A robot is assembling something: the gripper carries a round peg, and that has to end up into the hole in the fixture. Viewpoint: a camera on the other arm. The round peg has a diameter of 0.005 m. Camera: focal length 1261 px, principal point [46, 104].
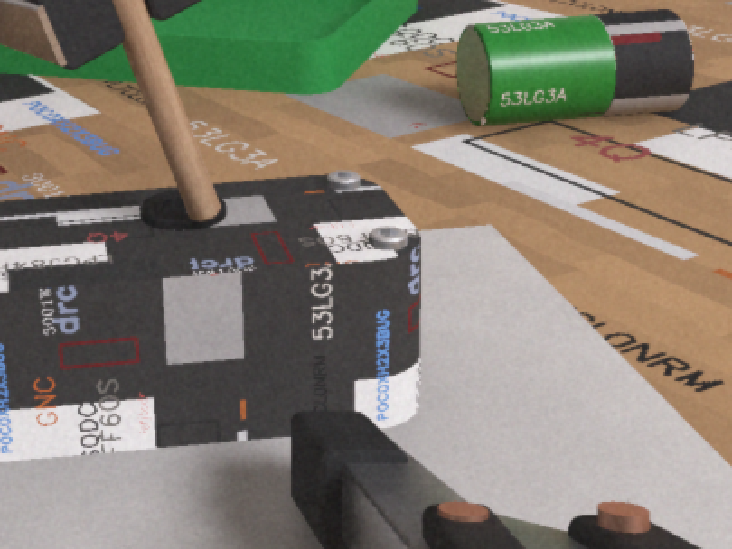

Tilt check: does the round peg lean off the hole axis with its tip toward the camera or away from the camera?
away

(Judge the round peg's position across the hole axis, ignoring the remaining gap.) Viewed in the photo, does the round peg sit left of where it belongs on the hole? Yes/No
No

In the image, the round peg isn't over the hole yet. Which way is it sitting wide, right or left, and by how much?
Right, 3.6 mm

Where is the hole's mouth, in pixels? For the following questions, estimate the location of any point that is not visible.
[182, 204]

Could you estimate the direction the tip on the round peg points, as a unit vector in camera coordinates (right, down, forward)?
[0.36, 0.86, 0.36]

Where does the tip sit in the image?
[206, 215]

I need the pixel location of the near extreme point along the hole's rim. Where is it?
[182, 211]

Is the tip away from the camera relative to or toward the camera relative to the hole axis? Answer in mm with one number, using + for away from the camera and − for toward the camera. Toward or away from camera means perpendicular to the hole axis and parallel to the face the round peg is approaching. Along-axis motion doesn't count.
-6.6

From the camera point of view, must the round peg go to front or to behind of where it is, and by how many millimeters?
To behind, 6.6 mm

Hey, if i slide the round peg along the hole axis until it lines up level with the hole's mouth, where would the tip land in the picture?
[206, 219]

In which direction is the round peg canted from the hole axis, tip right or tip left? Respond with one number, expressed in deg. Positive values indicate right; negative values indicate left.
16

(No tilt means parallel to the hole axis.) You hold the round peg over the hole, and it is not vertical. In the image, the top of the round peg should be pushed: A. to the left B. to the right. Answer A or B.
B

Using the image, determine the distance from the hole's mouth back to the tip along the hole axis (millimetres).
0.7 mm
